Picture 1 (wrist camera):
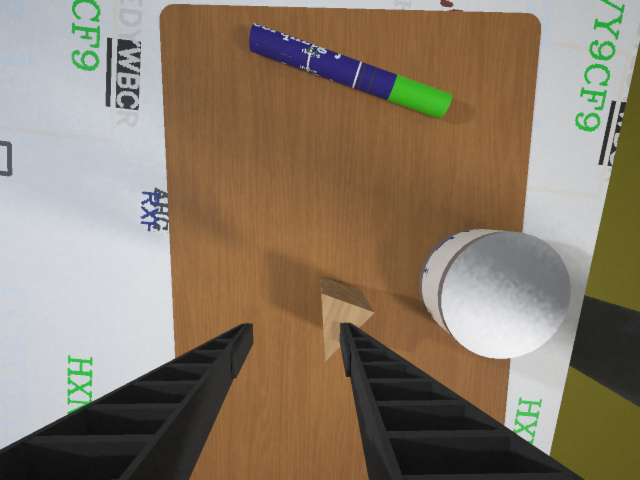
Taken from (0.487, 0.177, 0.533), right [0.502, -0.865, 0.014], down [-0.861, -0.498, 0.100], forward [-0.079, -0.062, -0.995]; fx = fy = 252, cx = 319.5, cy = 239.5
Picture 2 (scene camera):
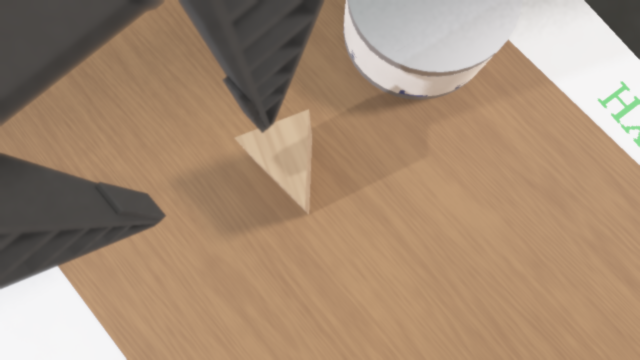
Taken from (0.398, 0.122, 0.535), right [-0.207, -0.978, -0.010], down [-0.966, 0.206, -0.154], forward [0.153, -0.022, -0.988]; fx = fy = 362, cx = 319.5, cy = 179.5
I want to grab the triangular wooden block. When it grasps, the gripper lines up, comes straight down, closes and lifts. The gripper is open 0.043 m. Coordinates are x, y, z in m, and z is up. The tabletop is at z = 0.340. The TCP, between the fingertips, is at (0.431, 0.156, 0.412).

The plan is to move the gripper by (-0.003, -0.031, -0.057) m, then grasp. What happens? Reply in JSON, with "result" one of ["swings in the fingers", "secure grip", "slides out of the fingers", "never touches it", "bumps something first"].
{"result": "secure grip"}

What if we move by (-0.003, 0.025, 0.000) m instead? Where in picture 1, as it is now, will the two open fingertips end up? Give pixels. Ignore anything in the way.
(204, 314) and (291, 314)

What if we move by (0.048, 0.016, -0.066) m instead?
(288, 227) and (346, 226)
